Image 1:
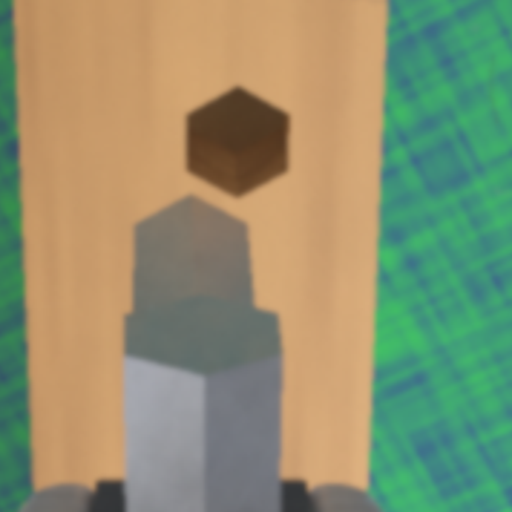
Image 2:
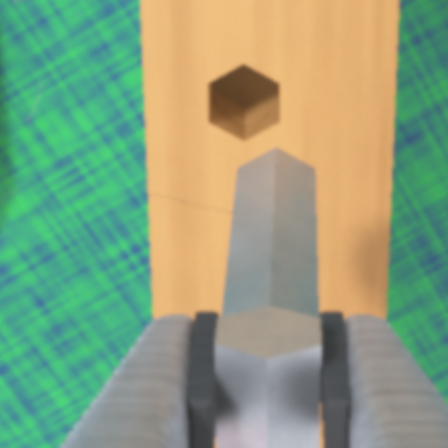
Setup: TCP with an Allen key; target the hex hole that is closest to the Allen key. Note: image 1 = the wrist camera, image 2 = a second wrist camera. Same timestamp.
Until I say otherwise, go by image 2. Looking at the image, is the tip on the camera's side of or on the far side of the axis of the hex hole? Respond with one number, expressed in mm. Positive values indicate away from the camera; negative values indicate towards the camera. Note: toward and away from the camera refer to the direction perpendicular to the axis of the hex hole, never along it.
0
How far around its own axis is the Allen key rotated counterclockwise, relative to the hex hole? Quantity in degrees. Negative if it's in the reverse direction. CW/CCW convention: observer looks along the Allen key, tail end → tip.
0
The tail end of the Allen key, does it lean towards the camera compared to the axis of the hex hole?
Yes
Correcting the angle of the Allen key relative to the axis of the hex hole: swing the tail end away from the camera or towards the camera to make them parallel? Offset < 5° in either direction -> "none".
none
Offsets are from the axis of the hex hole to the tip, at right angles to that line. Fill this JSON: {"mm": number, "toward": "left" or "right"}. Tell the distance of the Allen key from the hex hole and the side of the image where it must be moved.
{"mm": 4, "toward": "left"}
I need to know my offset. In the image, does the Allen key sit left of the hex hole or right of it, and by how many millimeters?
Right of it, 4 mm
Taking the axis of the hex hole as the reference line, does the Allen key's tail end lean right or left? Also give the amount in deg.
1° left
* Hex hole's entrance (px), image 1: (237, 143)
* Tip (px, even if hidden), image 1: (190, 250)
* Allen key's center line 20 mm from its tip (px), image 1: (195, 372)
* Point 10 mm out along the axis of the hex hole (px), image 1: (239, 183)
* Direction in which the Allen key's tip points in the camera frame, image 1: [-0.02, -0.51, 0.86]
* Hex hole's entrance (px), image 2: (243, 103)
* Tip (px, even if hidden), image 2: (276, 187)
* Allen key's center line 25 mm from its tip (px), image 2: (272, 279)
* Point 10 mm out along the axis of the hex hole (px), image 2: (242, 132)
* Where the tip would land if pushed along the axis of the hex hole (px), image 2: (275, 106)
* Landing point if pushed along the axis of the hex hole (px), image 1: (192, 138)
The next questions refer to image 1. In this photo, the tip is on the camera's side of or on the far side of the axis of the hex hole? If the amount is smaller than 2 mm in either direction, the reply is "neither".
neither
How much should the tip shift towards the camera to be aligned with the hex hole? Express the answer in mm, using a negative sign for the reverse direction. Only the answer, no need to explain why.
0
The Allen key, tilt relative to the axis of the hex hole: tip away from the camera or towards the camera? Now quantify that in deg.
3° towards
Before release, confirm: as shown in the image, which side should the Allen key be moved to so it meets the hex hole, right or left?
Right
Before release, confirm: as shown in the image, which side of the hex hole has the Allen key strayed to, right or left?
Left
